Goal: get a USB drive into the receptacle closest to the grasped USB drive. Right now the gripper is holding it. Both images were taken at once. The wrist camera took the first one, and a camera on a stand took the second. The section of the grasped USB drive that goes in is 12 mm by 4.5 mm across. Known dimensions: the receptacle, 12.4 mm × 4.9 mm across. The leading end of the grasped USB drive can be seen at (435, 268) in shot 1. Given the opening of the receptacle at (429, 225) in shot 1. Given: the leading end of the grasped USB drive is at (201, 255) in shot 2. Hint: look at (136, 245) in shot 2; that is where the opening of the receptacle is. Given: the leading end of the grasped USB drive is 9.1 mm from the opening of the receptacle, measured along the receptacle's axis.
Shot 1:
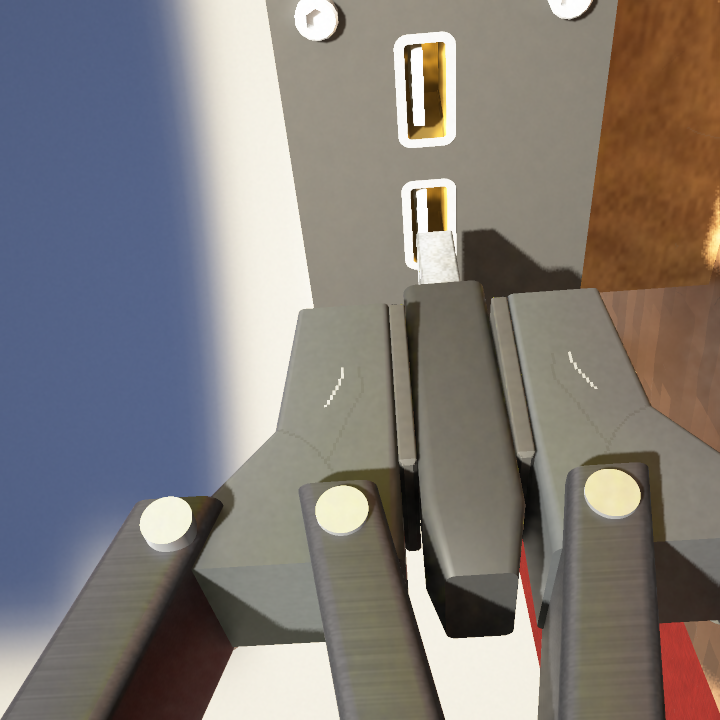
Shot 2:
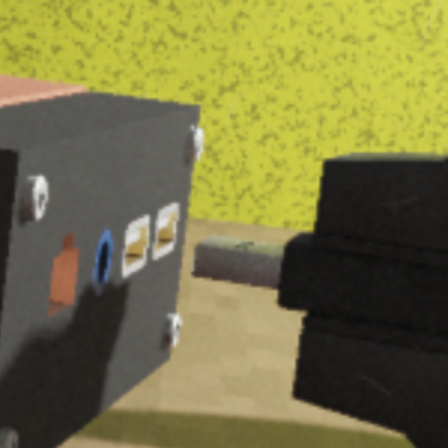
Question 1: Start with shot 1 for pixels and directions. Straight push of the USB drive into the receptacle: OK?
Yes. It's lined up and straight, so guide it straight in.
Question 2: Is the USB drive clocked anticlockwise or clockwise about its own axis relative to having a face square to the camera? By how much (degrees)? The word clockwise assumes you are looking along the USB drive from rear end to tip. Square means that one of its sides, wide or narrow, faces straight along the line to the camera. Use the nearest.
4.9° clockwise
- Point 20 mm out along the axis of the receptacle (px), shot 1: (442, 323)
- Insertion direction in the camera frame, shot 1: [-0.02, -0.70, 0.71]
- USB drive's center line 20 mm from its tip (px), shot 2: (347, 277)
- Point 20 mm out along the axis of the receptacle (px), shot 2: (280, 266)
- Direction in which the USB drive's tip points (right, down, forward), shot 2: [-0.97, -0.15, 0.19]
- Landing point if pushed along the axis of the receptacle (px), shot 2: (135, 245)
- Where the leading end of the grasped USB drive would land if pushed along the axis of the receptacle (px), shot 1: (429, 226)
